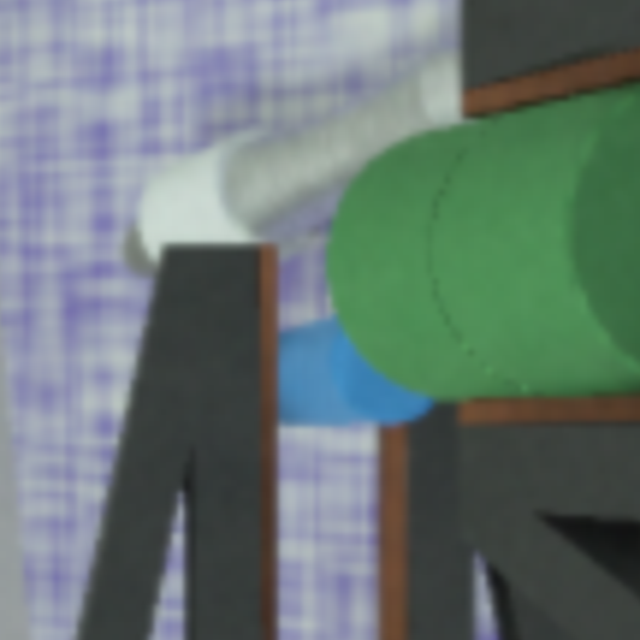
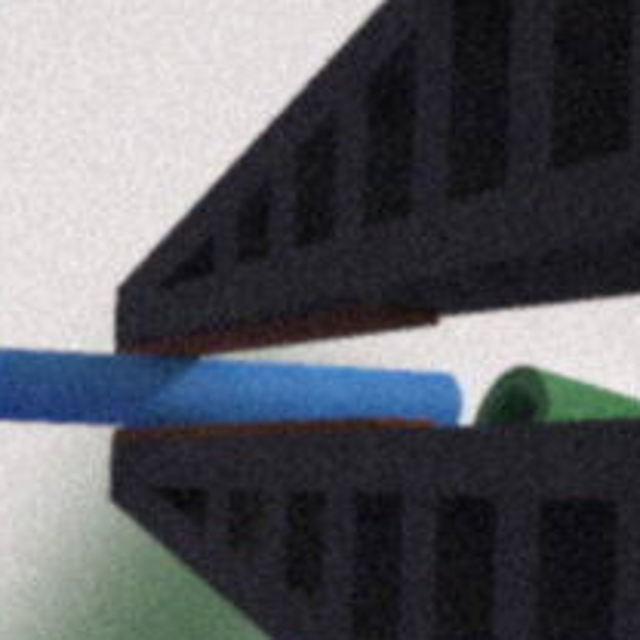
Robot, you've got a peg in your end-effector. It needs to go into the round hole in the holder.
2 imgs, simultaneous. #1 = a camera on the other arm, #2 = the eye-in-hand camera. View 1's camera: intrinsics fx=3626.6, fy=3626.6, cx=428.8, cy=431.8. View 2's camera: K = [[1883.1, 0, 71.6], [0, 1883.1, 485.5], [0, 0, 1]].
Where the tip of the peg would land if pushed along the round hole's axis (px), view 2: (533, 431)
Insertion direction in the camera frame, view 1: [0.35, 0.00, -0.94]
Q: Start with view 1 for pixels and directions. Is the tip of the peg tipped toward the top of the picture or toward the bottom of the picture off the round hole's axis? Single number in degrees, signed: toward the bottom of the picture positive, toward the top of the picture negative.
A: -1
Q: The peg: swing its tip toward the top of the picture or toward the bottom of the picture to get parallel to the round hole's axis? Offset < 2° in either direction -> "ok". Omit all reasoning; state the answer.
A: ok
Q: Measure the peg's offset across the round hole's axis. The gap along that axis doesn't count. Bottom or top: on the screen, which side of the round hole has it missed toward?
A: bottom
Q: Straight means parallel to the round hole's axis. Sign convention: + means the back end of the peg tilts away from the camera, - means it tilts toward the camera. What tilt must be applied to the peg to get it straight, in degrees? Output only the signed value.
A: -12
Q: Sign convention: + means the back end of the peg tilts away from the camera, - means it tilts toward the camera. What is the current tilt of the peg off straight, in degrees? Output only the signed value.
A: +12
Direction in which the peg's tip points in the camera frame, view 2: [0.94, 0.03, 0.34]
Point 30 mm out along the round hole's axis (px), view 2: (156, 328)
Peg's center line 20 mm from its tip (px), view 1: (333, 371)
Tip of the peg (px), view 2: (447, 406)
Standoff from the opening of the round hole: 7.6 mm
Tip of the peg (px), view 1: (391, 361)
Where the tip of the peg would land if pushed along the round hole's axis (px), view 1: (457, 357)
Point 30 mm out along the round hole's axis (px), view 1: (227, 292)
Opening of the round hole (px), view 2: (506, 430)
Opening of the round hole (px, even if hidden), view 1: (454, 264)
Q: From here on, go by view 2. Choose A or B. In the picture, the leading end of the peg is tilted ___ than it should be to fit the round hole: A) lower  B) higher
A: B
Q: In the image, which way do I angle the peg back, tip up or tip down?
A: Tip down
